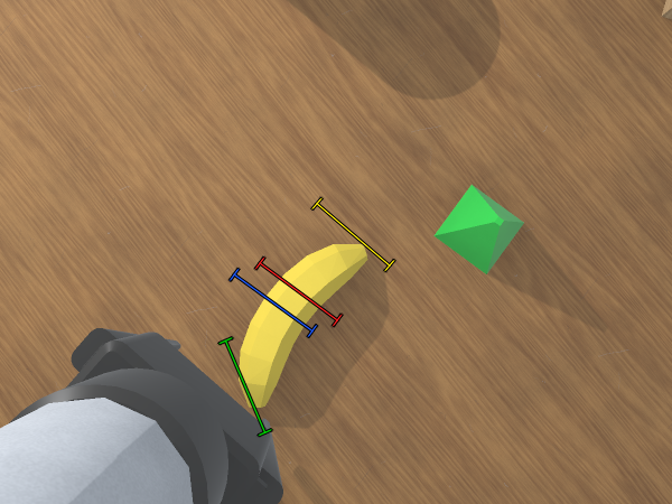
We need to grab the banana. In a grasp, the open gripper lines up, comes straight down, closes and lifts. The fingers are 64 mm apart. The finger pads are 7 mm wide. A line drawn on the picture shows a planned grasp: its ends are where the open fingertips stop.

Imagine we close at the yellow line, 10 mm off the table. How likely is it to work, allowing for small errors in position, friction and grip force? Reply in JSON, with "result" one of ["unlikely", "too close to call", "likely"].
{"result": "unlikely"}
